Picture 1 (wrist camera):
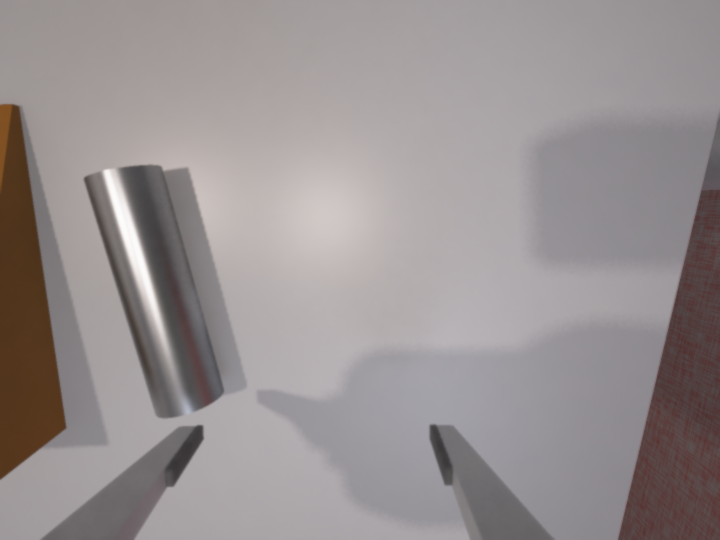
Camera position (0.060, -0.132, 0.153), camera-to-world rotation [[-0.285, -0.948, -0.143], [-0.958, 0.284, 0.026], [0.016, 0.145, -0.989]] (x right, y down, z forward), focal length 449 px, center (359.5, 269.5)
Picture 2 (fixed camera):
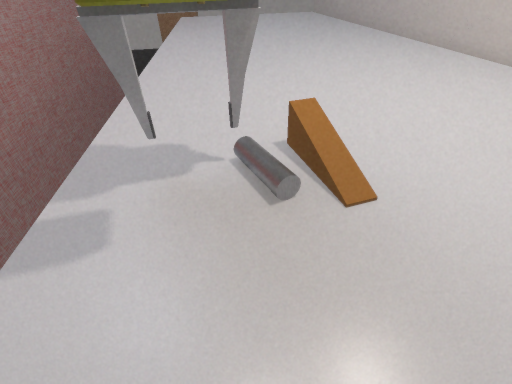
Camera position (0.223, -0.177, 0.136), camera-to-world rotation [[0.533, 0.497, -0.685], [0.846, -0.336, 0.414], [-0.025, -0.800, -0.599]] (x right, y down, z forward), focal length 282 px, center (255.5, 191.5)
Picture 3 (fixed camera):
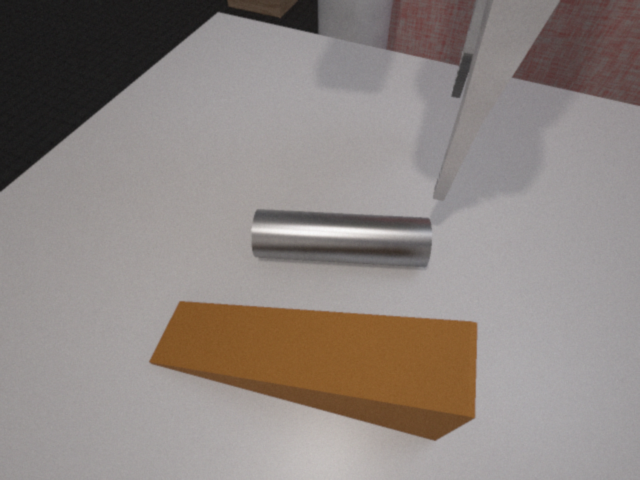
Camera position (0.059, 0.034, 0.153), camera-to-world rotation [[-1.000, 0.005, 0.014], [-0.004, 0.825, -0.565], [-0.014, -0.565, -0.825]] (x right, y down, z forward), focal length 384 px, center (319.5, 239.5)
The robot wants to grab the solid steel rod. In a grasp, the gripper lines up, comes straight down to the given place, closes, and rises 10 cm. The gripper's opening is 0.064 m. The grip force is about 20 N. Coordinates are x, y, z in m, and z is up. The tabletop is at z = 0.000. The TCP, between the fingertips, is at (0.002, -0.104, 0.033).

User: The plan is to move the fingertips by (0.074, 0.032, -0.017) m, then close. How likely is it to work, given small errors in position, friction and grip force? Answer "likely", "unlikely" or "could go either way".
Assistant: could go either way

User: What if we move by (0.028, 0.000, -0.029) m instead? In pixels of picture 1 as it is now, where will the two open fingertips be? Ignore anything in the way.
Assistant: (205, 315) and (393, 315)

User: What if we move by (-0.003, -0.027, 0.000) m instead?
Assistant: (297, 415) and (522, 414)

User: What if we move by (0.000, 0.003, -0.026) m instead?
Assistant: (218, 396) and (406, 395)
